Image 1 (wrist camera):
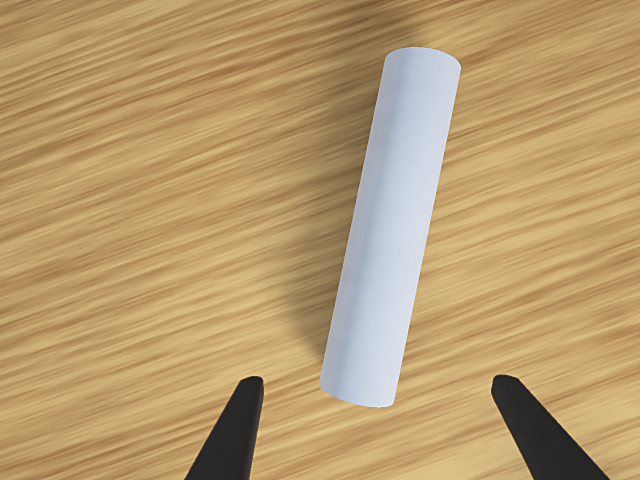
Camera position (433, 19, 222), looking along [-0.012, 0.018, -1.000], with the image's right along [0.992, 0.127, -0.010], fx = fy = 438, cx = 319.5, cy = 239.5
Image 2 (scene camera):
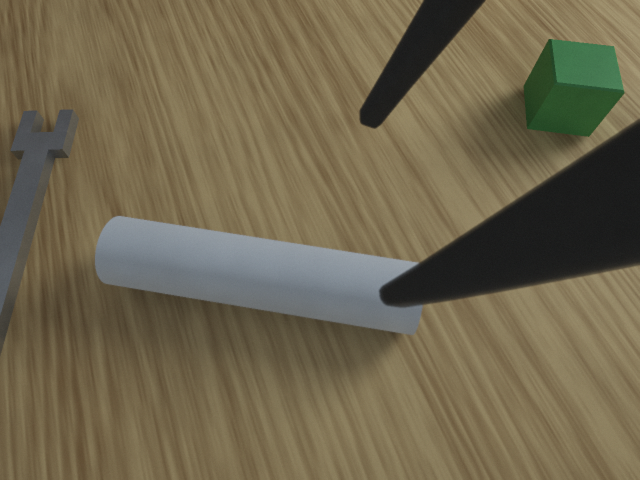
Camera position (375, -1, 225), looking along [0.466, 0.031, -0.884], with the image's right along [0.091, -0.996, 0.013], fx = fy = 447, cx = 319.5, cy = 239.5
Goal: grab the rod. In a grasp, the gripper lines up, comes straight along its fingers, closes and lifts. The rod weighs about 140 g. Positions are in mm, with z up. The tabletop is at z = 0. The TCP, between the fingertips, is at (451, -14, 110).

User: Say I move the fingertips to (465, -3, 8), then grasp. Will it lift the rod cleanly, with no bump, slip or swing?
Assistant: Yes

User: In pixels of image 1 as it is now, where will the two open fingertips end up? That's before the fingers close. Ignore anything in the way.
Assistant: (323, 301) and (442, 300)
